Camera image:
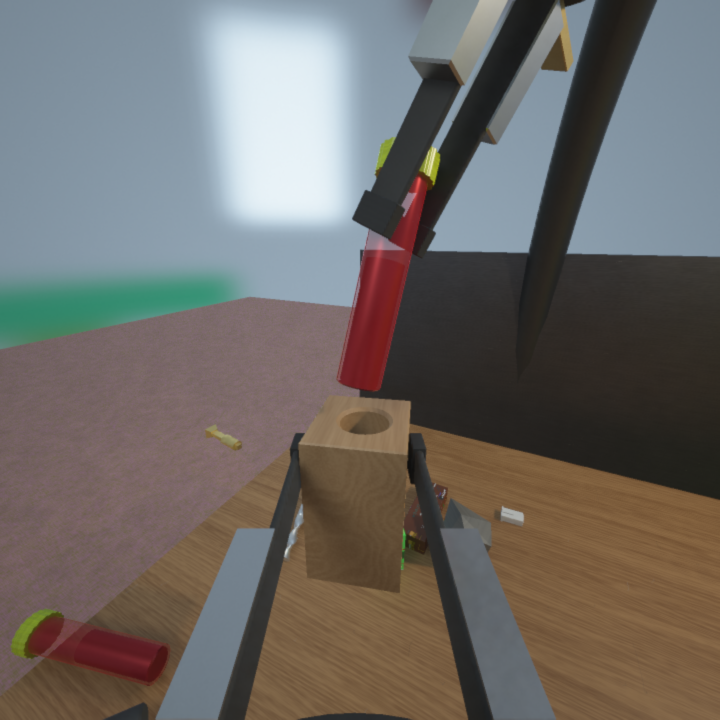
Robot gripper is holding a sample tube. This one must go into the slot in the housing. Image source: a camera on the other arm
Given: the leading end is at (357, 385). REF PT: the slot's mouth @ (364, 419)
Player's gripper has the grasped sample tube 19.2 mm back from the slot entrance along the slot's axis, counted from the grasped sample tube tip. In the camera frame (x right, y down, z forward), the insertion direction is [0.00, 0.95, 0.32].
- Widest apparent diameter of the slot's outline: 50 px
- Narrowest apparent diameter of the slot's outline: 24 px
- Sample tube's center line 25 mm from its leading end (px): (367, 341)
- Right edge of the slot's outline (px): (389, 419)
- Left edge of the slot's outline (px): (339, 419)
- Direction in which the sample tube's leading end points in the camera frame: [-0.22, 0.97, 0.12]
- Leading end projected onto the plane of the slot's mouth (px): (357, 416)
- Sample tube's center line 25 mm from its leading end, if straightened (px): (357, 341)
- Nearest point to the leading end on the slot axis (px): (364, 388)
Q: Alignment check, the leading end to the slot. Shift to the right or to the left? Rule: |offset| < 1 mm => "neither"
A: Right
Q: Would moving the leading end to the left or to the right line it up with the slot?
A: Right
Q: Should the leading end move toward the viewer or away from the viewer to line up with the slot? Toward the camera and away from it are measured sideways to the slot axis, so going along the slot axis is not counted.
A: Toward
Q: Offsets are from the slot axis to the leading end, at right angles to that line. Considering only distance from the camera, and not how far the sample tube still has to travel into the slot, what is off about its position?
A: It is too far from the camera
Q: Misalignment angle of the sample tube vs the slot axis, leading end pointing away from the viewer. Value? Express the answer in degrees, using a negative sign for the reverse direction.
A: -11
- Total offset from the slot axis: 5.6 mm
